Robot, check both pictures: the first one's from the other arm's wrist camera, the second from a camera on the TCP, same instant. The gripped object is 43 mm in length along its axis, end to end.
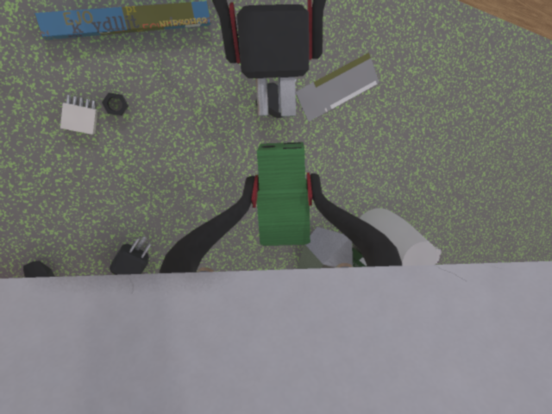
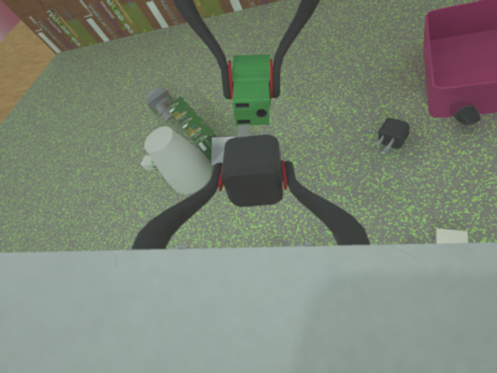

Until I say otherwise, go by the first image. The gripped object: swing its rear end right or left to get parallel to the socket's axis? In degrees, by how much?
0 deg
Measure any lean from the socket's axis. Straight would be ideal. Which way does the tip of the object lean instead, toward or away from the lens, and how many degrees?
Away from the lens, 3°
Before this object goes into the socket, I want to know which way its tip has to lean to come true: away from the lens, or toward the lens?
Toward the lens
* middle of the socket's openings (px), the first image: (281, 146)
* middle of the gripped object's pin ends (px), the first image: (276, 115)
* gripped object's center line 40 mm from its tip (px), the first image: (271, 16)
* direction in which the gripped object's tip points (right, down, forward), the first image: [0.03, 0.92, 0.38]
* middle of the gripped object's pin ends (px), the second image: (254, 133)
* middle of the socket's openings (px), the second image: (251, 113)
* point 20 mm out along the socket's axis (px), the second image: (251, 137)
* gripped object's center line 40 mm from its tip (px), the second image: (253, 187)
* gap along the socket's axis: 14 mm
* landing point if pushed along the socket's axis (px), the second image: (254, 116)
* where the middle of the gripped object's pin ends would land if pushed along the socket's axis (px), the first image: (277, 145)
